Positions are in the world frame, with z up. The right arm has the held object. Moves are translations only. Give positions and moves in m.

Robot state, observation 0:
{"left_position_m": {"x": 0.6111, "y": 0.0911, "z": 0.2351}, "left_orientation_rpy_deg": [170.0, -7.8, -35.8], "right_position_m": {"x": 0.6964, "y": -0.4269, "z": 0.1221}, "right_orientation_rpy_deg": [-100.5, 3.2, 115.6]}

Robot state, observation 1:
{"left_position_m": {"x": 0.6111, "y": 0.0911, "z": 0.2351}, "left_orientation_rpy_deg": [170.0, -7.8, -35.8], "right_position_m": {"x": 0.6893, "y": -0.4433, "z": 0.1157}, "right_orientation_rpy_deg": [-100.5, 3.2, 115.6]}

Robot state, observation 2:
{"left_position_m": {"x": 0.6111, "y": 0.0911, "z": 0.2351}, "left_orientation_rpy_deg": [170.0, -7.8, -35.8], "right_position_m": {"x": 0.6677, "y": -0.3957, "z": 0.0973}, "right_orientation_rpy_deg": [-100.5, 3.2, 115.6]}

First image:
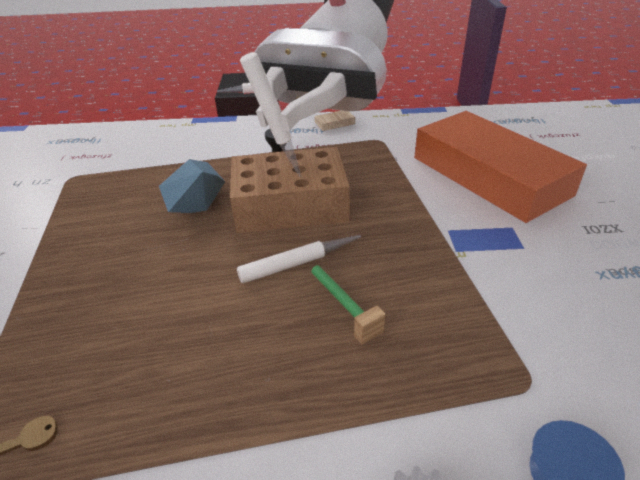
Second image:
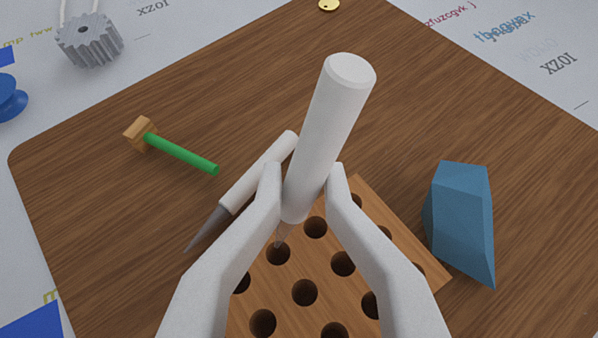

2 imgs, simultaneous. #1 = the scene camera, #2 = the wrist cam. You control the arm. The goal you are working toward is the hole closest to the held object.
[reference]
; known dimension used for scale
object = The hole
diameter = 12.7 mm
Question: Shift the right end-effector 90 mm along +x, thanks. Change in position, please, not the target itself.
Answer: {"x": 0.0900, "y": 0.0000, "z": 0.0000}
